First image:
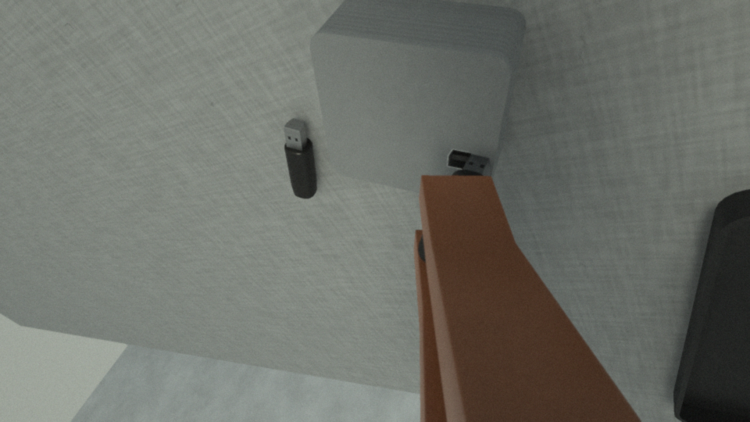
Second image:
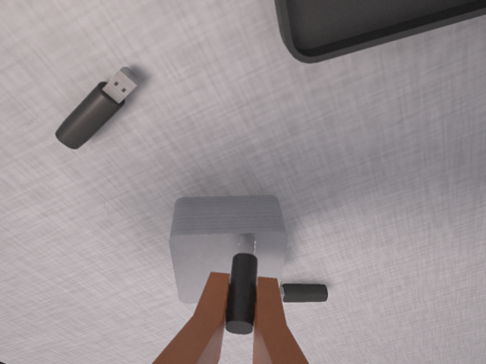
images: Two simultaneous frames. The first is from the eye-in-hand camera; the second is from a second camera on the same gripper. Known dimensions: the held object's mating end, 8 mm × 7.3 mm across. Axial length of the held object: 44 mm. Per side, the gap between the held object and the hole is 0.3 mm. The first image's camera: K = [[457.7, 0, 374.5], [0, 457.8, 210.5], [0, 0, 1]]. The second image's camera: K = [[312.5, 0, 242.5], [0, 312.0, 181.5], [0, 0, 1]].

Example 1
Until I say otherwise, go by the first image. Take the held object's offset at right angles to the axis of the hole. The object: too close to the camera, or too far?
Too close
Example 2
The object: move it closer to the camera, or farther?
Farther
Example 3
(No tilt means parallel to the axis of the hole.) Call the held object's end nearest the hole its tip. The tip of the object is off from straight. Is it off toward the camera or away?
away
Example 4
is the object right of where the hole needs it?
yes
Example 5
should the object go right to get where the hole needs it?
no
